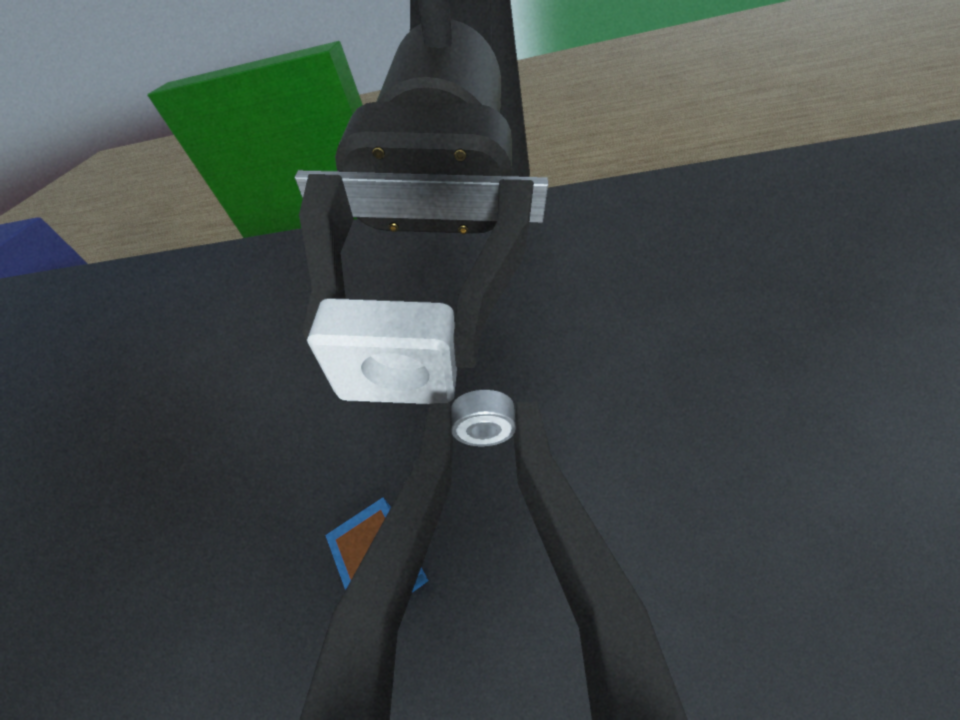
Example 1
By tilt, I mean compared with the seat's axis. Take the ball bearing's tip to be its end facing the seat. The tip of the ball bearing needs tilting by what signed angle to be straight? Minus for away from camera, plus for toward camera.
+6°

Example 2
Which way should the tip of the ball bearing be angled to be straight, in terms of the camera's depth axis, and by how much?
Toward the camera, 6°

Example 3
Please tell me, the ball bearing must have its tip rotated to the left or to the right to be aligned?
To the right.

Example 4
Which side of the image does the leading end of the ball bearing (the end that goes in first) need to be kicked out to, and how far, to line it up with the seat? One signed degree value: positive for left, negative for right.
-5°

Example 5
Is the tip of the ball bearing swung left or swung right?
It's swung left.

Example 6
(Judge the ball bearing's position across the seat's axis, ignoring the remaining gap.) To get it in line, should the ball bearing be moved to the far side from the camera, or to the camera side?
To the camera side, 8.4 mm.

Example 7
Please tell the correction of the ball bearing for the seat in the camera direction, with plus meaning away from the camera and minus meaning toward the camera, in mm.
-8.4 mm

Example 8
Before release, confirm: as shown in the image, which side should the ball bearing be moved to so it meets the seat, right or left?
Left
